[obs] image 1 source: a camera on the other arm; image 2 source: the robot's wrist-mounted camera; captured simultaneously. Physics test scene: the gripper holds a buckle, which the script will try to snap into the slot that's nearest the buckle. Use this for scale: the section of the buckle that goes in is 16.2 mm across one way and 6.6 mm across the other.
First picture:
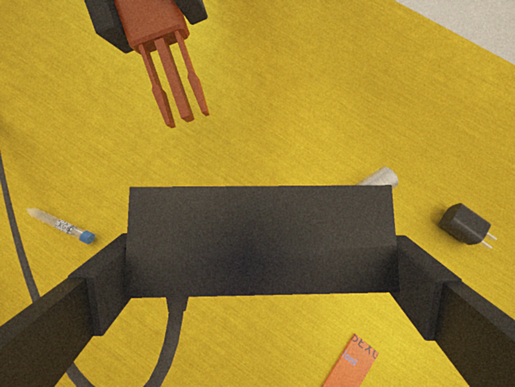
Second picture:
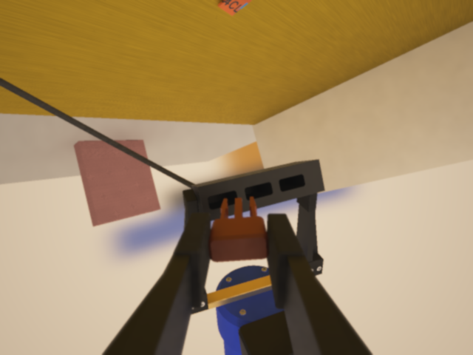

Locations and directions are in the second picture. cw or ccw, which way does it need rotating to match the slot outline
ccw
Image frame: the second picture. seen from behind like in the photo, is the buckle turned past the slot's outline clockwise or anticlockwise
clockwise
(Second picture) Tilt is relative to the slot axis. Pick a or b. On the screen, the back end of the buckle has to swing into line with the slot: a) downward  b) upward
b
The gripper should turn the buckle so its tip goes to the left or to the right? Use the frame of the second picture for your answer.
So the tip goes to the left.
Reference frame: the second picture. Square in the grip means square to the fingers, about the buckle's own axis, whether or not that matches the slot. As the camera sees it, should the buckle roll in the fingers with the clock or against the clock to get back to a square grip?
with the clock
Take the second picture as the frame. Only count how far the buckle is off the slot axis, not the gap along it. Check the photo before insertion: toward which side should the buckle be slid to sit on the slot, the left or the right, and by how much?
The left, 2.3 mm
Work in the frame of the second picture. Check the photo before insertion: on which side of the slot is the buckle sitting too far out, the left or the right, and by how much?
The right, 2.3 mm
